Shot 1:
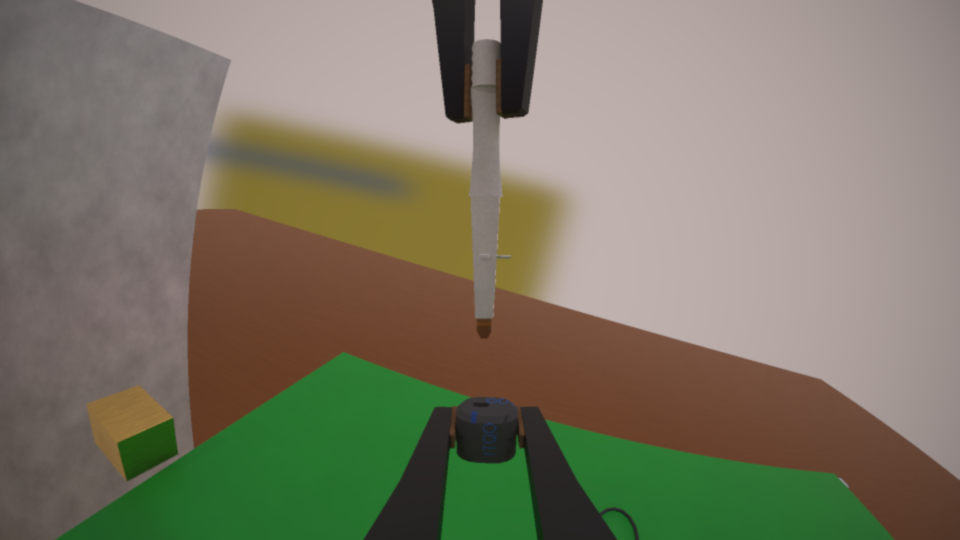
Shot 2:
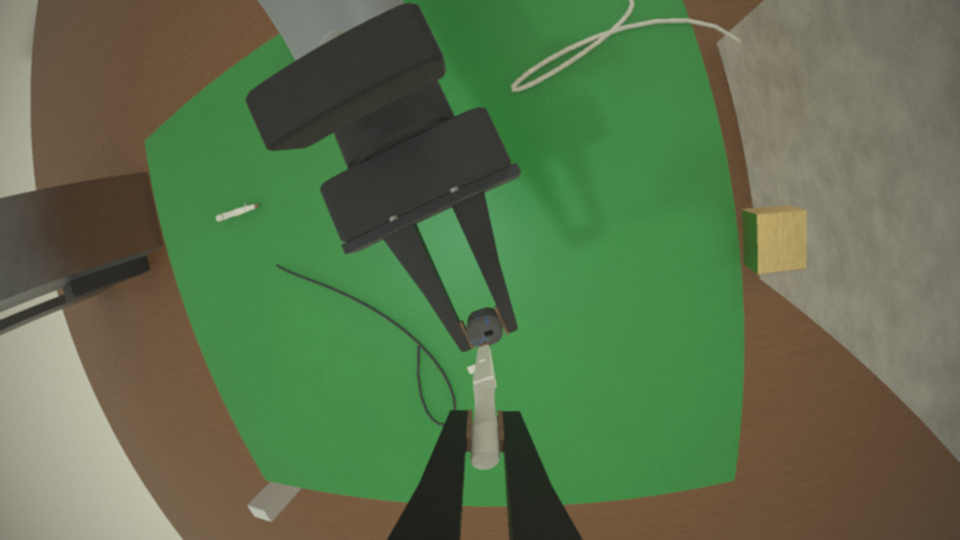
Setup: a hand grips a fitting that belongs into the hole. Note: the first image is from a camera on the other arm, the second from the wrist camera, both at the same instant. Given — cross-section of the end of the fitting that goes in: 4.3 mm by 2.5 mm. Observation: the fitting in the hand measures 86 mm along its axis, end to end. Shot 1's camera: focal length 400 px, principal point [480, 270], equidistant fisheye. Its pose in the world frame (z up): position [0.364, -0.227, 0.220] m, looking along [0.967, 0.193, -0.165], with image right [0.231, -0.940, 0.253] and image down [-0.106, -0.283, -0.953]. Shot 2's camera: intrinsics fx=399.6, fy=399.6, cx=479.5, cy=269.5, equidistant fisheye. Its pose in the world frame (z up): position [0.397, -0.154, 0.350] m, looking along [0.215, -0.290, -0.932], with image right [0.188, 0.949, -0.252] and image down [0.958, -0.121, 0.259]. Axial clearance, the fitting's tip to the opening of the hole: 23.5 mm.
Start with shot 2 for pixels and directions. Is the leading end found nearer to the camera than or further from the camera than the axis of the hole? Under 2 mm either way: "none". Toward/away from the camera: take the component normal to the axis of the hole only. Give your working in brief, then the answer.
Shot 2: leading end at [484, 343], hole at [488, 333]
Shot 1: leading end at [484, 337], hole at [480, 404]
Let g be the gap along the axis, d the offset away from shot 2's camera, and s the offset to the right in shot 2
s ≈ -2.5 mm
In shot 2 it looks 4.9 mm out along the axis: 0.37 g + 0.93 d + 0.01 s = 4.9
In shot 1 it looks 19.1 mm out along the axis: 0.9 g + 0.4 d + 0.16 s = 19.1
Solving: g = 23.5 mm, d = -4.0 mm
Answer: nearer
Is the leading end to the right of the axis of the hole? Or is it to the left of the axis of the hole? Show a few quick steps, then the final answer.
Leading end at [484, 343], hole at [488, 333]
Gap along the axis ≈ 23.5 mm
Pushed straight in, it lands at [484, 326]
Its miss has a component of 4.6 px to the left
Scale that way ≈ 1.88 px/mm
Offset = 4.6 / 1.88 = 2.4 mm
Answer: left
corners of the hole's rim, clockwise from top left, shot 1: [473, 402], [488, 402], [488, 406], [472, 406]
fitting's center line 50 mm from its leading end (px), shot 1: [485, 160]
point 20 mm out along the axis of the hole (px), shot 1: [481, 344]
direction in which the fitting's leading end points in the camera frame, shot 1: [-0.01, 0.99, 0.11]
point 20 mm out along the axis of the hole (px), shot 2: [489, 348]
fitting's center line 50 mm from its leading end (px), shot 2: [484, 397]
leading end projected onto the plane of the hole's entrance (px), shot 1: [483, 411]
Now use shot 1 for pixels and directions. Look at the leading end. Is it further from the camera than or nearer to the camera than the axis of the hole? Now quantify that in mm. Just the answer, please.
nearer, 4.7 mm
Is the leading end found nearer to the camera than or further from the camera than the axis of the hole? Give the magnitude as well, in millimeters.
nearer, 4.7 mm
